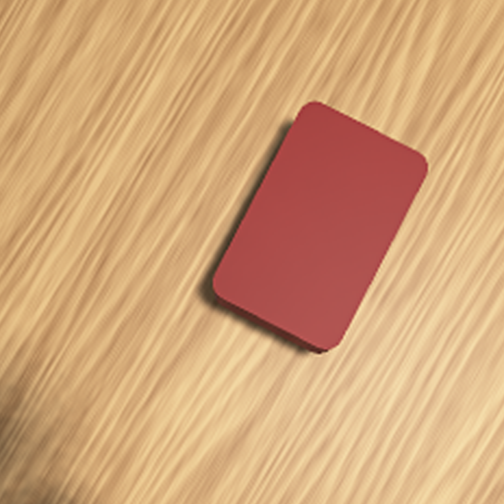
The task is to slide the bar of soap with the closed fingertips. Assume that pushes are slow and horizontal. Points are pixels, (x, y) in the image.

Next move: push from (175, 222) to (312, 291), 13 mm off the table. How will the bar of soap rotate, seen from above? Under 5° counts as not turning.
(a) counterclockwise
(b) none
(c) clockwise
a
